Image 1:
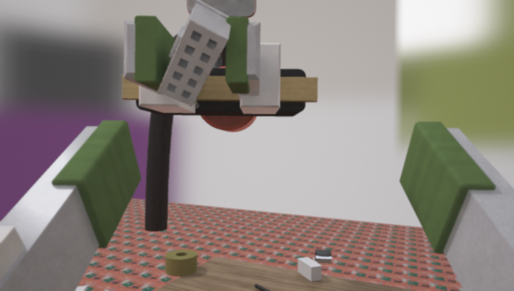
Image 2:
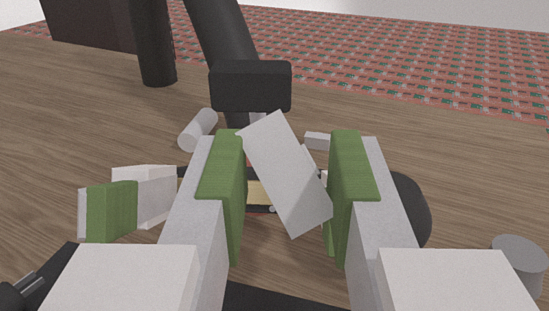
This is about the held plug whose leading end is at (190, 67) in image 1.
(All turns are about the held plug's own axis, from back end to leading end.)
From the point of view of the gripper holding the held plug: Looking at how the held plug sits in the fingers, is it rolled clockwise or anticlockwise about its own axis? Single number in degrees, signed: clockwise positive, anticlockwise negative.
-29
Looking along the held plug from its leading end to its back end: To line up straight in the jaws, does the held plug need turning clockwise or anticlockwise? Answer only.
Anticlockwise
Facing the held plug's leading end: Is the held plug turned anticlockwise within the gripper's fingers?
No
